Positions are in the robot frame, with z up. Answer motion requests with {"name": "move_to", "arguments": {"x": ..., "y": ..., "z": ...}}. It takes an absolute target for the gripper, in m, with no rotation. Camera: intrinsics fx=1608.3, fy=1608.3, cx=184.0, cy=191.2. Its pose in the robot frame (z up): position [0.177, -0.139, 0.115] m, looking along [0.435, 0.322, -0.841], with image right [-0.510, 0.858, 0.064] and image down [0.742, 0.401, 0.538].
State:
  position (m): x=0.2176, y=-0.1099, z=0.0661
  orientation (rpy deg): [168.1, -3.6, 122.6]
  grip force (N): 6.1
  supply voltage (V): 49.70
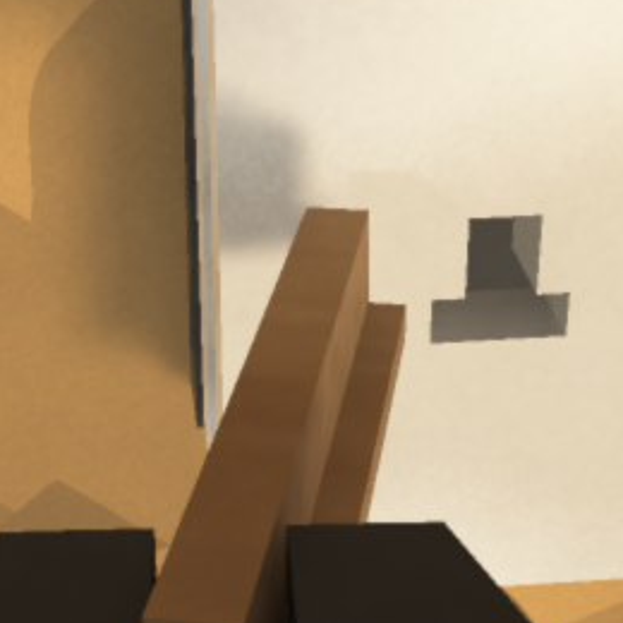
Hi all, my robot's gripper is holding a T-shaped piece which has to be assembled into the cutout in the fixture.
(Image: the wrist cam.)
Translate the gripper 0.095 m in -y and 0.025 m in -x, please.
{"name": "move_to", "arguments": {"x": 0.1926, "y": -0.2049, "z": 0.0661}}
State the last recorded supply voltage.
49.70 V
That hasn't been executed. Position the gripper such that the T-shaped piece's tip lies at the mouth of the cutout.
{"name": "move_to", "arguments": {"x": 0.2169, "y": -0.0961, "z": 0.0591}}
